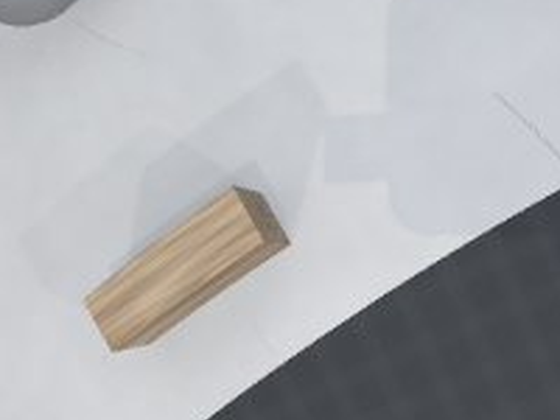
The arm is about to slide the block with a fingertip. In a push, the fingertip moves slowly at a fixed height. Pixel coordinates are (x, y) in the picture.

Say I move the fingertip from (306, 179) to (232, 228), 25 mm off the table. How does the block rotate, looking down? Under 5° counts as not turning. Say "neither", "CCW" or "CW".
neither
